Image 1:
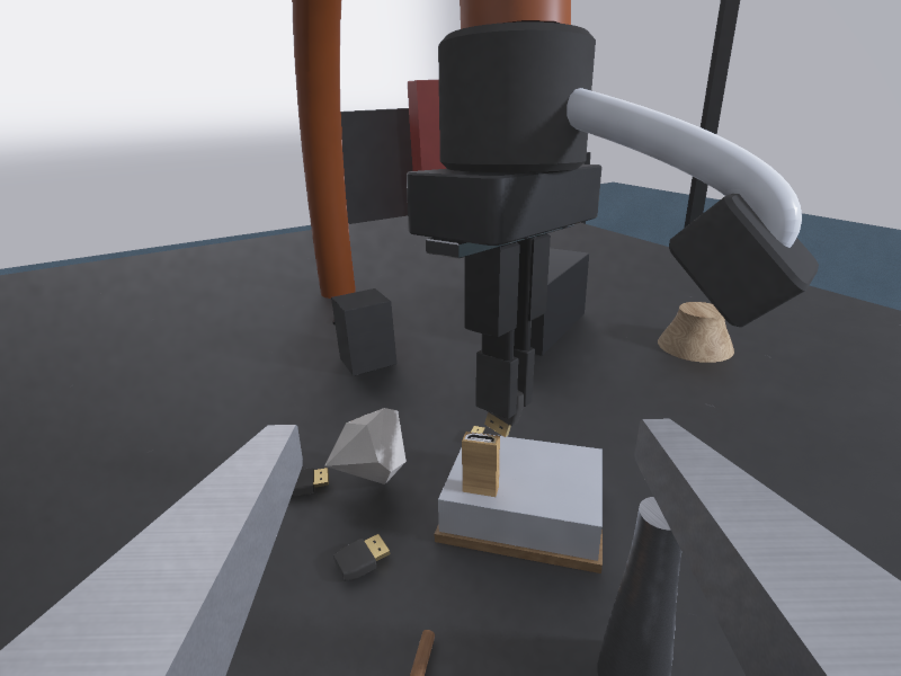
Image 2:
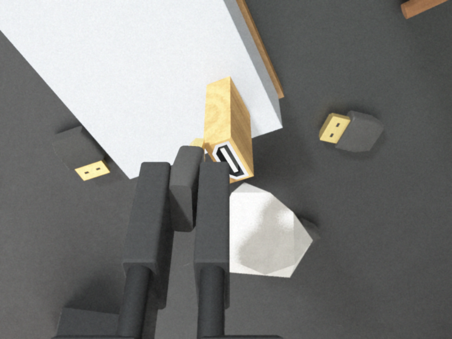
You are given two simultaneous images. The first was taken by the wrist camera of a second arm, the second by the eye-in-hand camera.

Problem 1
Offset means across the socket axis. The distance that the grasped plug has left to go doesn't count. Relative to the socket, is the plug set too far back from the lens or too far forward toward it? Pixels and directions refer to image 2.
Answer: Too far forward toward the lens, 3.0 mm.
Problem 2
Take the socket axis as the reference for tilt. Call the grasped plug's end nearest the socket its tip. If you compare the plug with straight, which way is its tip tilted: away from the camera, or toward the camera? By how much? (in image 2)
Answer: Away from the camera, 12 degrees
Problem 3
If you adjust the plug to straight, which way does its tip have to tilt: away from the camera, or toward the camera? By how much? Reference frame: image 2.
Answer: Toward the camera, 12 degrees
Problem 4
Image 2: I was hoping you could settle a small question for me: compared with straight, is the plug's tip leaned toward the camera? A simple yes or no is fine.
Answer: No
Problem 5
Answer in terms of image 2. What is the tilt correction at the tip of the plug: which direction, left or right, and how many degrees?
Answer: Left, 7°
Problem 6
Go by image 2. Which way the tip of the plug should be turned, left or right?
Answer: It should be turned to the left.
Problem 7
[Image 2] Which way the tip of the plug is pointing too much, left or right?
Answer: It points too much to the right.
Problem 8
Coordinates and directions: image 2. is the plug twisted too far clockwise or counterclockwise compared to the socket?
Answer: clockwise
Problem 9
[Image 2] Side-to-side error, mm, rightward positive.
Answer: -9.8 mm
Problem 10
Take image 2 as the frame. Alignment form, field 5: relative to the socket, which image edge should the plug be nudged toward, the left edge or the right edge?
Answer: Right edge
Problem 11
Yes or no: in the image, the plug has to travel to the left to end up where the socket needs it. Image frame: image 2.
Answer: No
